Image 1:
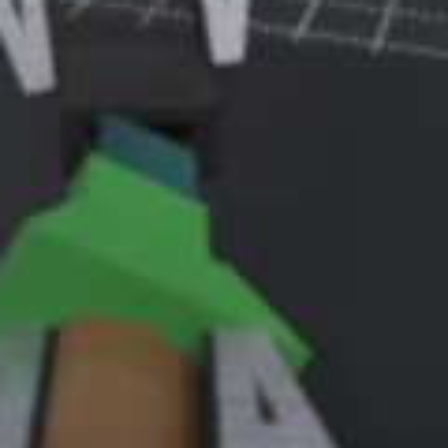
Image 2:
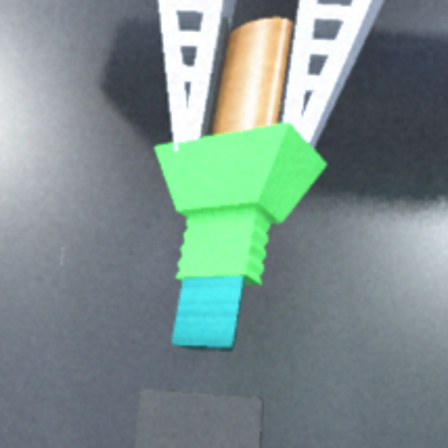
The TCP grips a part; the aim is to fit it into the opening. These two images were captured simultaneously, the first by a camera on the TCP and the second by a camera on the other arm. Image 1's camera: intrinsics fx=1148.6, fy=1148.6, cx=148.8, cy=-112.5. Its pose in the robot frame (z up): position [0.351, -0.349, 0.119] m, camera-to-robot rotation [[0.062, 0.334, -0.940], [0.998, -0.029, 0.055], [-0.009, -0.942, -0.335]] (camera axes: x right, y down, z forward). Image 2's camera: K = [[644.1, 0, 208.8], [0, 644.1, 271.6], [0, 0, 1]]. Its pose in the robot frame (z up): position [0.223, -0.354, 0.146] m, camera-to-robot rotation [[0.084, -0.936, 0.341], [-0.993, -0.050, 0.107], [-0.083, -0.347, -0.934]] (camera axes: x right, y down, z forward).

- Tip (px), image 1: [141, 142]
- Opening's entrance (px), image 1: [140, 142]
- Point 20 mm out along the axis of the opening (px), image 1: [151, 222]
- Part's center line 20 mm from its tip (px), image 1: [135, 256]
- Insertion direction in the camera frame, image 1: [-0.06, -0.16, 0.98]
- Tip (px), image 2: [206, 348]
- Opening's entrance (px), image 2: [204, 393]
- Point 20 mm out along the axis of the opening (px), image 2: [213, 263]
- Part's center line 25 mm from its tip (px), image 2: [232, 196]
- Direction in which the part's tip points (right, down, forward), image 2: [-0.16, 0.94, -0.30]
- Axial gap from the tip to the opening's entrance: 7 mm
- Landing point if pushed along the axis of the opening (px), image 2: [203, 393]
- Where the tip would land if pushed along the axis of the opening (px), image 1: [138, 119]
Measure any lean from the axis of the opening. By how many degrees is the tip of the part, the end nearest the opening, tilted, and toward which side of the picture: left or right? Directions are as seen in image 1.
6° to the right
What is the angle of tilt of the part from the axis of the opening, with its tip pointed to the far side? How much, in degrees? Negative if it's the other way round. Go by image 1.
-7
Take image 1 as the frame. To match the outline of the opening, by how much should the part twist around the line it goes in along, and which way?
Anticlockwise, 27°.
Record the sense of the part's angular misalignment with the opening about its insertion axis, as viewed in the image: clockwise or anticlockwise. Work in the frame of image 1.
clockwise
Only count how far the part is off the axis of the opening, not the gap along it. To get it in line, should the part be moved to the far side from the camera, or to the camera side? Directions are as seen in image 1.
To the far side from the camera, 3 mm.
